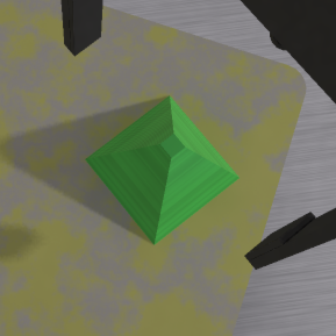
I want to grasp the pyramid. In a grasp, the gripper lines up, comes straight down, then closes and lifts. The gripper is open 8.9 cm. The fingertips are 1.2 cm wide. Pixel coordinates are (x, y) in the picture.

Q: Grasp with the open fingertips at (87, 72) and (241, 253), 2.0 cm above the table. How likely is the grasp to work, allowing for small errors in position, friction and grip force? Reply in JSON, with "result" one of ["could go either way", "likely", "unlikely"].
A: {"result": "could go either way"}
